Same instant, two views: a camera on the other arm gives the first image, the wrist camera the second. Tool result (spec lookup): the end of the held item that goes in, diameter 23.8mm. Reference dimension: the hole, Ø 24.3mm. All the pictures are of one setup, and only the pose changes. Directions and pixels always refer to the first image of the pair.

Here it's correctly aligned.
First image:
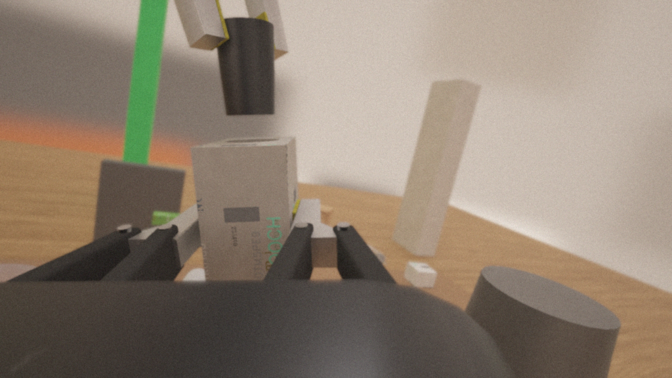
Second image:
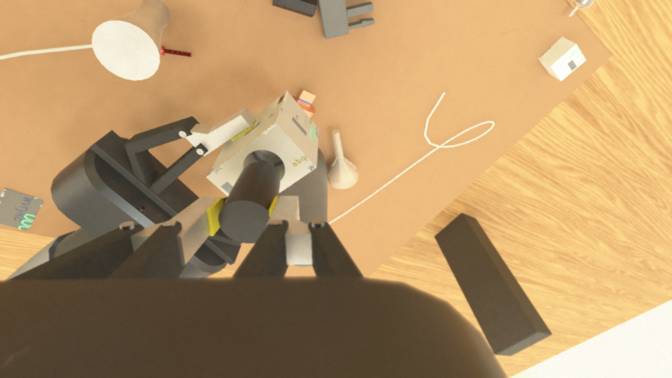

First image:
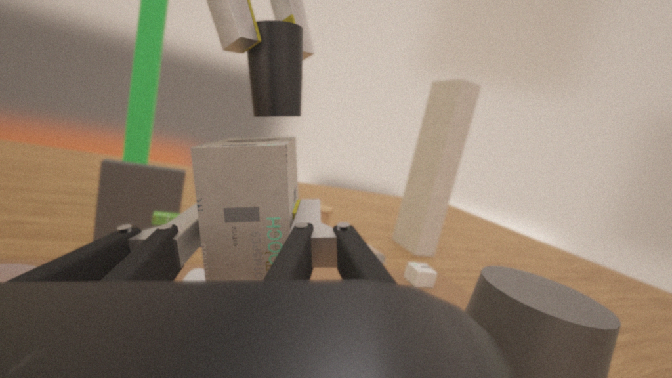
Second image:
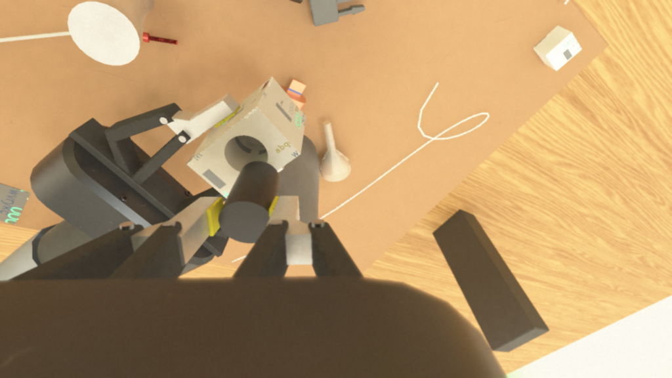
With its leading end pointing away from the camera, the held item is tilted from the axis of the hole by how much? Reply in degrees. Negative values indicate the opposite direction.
1
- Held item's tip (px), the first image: [277, 116]
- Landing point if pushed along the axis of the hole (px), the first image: [279, 139]

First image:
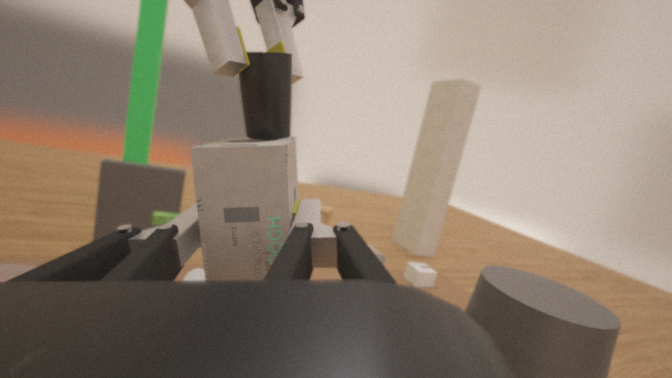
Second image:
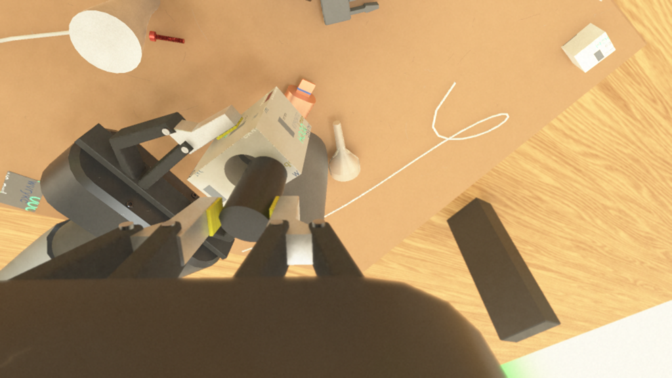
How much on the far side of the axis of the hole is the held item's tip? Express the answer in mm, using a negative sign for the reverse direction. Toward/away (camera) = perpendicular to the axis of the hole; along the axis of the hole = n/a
10.2
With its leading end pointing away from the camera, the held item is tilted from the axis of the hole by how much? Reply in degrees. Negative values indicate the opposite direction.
8
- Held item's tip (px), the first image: [268, 135]
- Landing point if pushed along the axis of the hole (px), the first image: [268, 138]

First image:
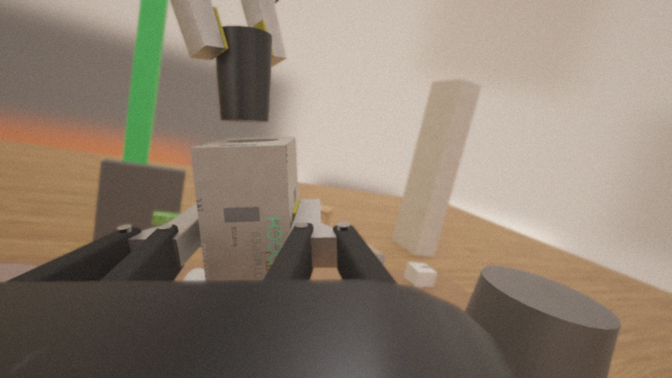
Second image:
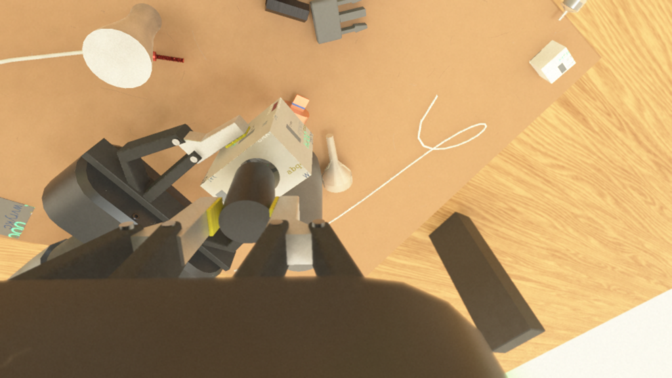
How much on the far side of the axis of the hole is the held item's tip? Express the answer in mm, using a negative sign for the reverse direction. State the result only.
2.7
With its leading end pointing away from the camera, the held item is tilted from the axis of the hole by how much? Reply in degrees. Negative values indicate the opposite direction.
-3
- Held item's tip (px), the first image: [245, 121]
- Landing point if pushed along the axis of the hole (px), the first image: [246, 140]

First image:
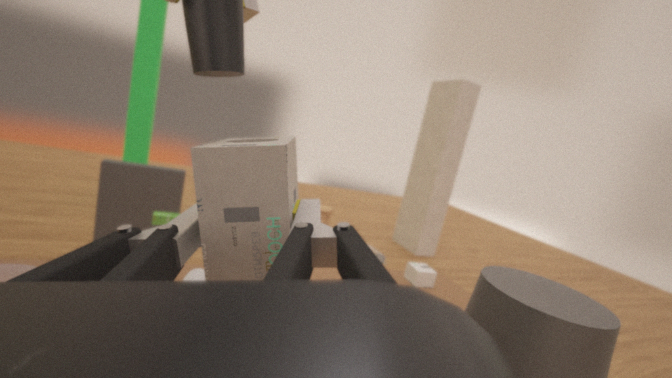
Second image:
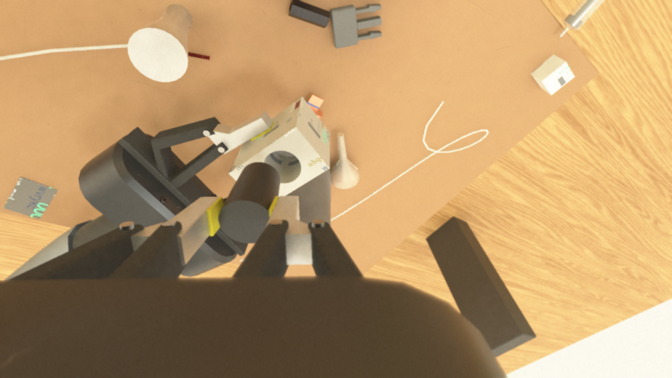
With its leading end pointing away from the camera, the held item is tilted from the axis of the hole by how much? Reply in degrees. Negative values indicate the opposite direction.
0
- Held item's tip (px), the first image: [219, 74]
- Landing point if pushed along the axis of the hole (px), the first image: [225, 141]
